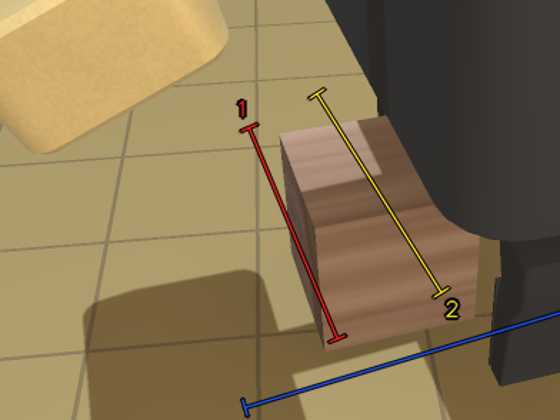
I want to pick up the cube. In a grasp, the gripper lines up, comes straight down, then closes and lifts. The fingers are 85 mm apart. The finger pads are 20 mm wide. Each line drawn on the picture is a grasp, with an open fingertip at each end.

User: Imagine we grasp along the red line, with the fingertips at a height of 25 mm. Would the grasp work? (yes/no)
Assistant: yes
